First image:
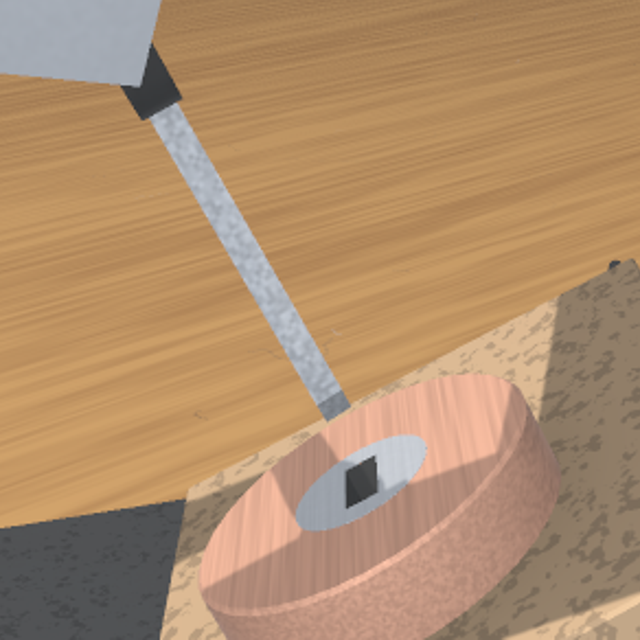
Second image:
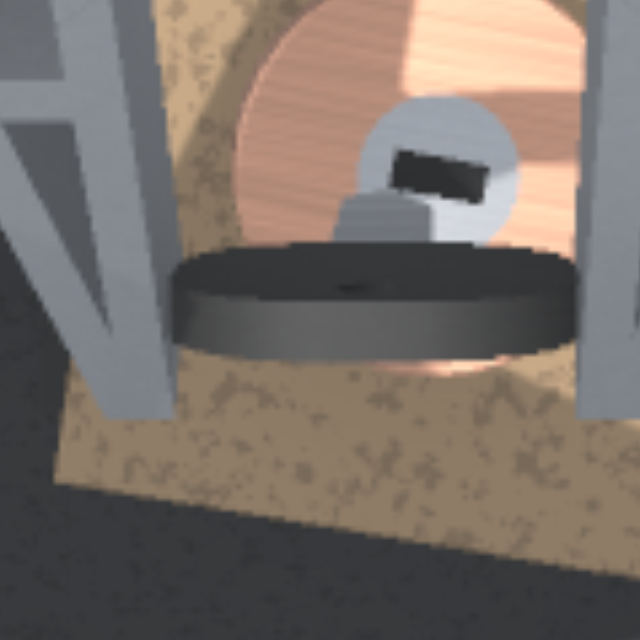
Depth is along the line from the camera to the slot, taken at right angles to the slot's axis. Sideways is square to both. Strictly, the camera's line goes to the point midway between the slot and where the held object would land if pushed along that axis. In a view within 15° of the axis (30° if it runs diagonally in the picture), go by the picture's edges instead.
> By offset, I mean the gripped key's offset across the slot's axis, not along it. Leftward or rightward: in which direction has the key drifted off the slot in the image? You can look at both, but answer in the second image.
Leftward
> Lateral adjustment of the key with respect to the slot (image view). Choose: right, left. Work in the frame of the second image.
Right
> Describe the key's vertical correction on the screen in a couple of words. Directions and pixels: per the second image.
Move it up
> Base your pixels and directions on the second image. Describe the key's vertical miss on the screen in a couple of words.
Too far down
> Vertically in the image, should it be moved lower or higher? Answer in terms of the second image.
Higher
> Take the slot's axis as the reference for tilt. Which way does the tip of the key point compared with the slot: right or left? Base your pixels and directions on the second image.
Right
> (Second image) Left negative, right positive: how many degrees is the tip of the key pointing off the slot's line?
6°
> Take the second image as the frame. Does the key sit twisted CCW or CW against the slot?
It sits twisted 11° CCW.
